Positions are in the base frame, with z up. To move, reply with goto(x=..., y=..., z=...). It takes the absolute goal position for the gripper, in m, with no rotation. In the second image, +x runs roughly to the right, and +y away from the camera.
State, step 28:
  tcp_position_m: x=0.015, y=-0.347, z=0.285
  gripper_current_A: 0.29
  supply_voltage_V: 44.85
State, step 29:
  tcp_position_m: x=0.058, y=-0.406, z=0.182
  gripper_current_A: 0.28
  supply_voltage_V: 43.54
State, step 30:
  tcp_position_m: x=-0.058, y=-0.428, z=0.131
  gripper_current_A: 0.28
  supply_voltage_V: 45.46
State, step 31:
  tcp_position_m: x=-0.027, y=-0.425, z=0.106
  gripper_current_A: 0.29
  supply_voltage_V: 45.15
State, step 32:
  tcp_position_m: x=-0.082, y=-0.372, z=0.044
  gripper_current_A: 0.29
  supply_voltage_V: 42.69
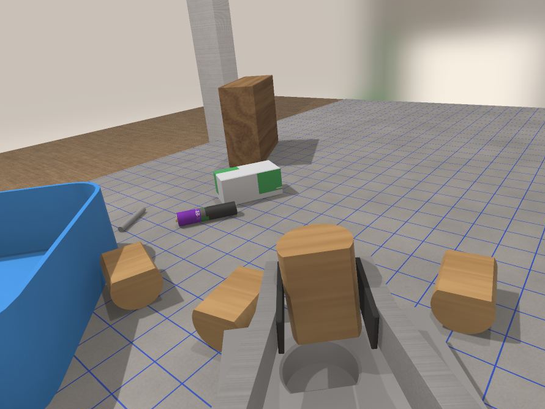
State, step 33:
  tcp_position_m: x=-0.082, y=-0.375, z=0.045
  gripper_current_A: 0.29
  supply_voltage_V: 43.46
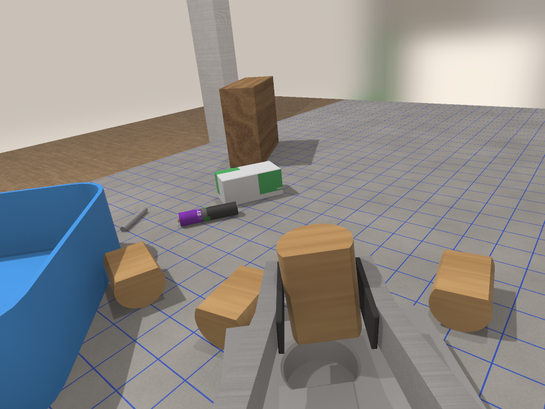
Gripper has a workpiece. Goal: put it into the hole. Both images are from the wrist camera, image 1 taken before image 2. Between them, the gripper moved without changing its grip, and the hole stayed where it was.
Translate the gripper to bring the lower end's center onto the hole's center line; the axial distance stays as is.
goto(x=-0.084, y=-0.382, z=0.045)
